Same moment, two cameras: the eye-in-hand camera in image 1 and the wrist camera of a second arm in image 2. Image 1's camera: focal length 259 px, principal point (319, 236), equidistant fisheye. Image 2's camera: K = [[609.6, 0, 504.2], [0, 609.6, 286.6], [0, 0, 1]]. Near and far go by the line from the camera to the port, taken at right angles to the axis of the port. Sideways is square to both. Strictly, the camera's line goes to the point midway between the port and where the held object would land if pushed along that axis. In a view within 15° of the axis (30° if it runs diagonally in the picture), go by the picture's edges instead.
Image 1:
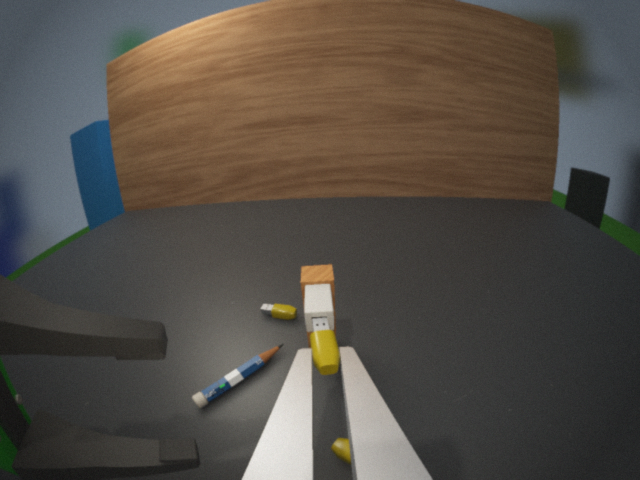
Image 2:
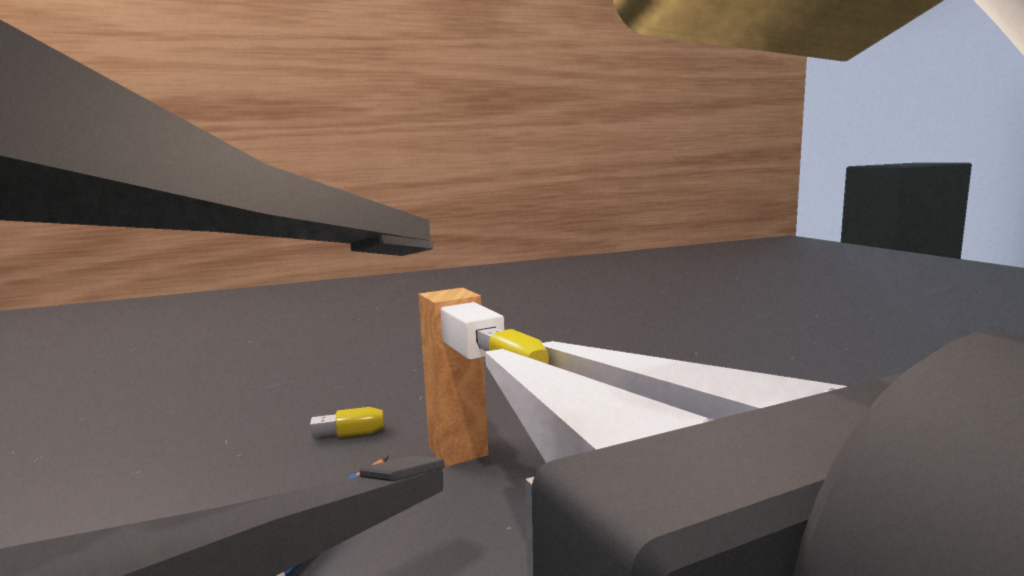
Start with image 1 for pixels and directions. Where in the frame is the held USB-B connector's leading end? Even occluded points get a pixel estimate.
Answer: (319, 322)

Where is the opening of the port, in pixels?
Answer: (319, 321)

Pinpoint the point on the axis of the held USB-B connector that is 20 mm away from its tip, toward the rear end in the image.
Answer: (324, 348)

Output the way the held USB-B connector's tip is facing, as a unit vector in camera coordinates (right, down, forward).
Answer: [-0.13, -0.38, 0.91]

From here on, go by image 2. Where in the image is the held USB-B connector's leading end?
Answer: (486, 338)

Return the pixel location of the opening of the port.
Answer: (486, 337)

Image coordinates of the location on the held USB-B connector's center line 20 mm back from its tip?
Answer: (515, 350)

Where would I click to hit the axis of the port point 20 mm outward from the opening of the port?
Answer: (510, 351)

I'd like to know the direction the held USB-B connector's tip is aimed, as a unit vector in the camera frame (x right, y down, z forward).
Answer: [-0.53, -0.15, 0.83]

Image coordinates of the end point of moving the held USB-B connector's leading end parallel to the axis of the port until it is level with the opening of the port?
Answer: (485, 338)

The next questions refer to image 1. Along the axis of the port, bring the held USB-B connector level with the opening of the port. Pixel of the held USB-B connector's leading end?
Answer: (319, 322)

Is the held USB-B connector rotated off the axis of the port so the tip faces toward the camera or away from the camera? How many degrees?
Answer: away, 0.3°

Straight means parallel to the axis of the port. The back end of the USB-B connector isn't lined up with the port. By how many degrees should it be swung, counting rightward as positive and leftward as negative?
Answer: -5.6°

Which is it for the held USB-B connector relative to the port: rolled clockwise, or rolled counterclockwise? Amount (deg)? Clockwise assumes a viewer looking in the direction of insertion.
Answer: clockwise, 2.1°
